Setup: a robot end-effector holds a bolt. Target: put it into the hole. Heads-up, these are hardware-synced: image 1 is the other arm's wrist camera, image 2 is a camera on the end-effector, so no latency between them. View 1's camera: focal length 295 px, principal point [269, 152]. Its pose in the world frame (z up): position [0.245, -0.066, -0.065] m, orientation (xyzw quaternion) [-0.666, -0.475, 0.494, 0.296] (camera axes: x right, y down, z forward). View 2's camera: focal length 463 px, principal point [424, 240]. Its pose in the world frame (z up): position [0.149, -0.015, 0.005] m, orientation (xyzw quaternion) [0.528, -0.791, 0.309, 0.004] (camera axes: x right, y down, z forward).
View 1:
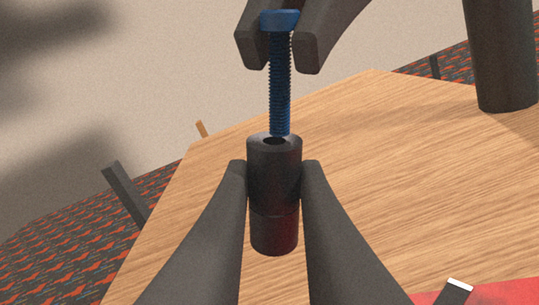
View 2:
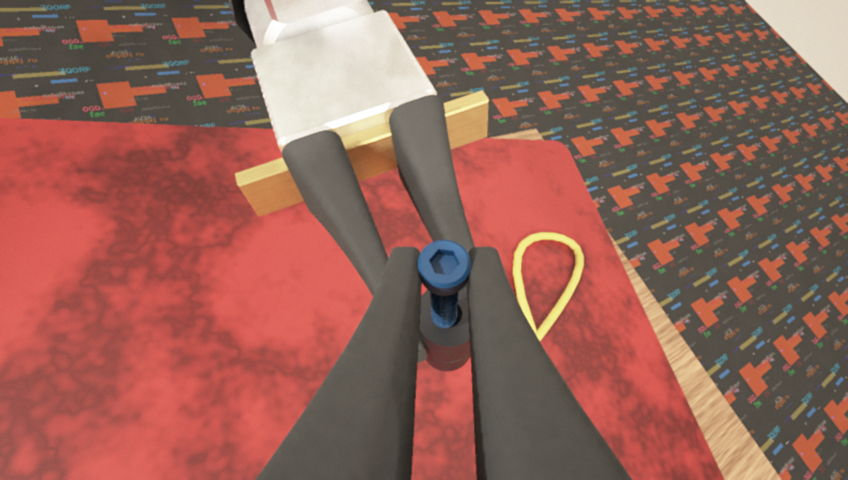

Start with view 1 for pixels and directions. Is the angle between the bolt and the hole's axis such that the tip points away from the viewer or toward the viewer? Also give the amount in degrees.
Away, 2 deg

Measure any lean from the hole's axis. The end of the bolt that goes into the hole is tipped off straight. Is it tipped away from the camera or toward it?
away

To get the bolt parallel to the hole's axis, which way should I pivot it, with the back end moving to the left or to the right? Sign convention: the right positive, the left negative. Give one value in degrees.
0
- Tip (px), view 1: [279, 133]
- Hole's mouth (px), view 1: [274, 140]
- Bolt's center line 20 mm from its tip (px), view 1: [279, 58]
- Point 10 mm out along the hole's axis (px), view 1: [274, 105]
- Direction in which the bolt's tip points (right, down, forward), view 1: [0.01, 0.90, 0.44]
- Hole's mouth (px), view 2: [448, 313]
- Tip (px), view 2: [444, 316]
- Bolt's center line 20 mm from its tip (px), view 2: [444, 284]
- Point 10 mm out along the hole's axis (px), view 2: [449, 300]
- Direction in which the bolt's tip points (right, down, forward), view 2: [0.04, 0.45, 0.89]
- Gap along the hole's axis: 1.9 mm
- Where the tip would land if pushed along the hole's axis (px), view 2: [444, 318]
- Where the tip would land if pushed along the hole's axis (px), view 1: [279, 139]
